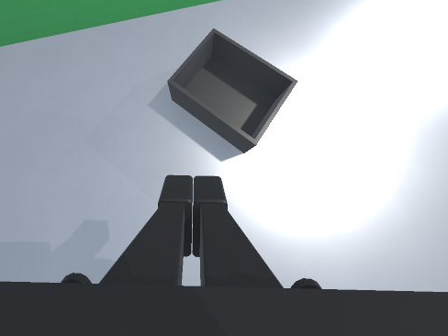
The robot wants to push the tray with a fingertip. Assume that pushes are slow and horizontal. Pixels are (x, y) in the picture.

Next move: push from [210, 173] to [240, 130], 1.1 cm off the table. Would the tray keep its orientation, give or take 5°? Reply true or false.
false
